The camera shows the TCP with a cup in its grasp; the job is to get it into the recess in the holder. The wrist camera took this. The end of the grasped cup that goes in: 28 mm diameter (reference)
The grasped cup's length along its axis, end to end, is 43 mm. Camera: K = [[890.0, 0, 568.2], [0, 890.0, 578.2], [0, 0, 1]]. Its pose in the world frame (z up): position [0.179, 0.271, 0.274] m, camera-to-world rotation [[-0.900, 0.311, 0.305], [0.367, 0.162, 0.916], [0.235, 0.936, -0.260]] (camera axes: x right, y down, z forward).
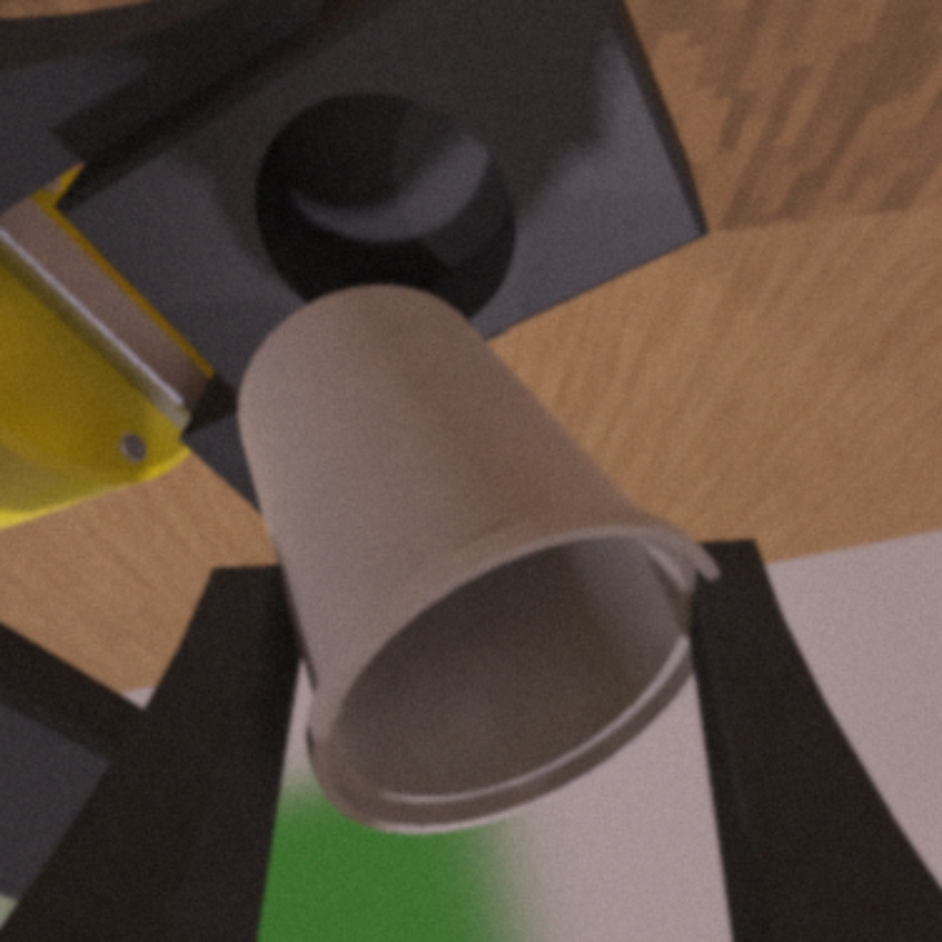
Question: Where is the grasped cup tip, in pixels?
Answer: (370, 404)

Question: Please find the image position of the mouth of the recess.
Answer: (387, 229)

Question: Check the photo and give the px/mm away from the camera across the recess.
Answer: 7.4

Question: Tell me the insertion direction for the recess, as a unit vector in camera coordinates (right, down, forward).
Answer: [-0.04, -0.76, 0.65]

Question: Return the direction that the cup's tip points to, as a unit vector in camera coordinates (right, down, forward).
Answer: [-0.44, -0.67, 0.60]

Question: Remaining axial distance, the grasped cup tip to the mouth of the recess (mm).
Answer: 26.7 mm

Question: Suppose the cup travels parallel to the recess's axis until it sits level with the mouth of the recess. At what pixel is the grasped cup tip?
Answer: (392, 275)

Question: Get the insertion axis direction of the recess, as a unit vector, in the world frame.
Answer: [0.00, 0.46, -0.89]

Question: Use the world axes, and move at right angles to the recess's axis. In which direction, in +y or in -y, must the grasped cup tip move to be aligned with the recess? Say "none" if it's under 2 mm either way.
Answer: -y

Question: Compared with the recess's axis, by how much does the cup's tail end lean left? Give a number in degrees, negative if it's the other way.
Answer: -23

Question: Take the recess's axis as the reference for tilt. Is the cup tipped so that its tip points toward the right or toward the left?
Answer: Its tip points toward the left.

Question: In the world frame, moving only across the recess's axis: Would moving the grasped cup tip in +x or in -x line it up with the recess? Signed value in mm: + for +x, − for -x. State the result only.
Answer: -3.1

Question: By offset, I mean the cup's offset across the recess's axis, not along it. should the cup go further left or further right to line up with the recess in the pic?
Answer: further left

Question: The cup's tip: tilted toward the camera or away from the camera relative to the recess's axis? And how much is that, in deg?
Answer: away, 8°

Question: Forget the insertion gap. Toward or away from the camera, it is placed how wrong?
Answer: Too far away from the camera
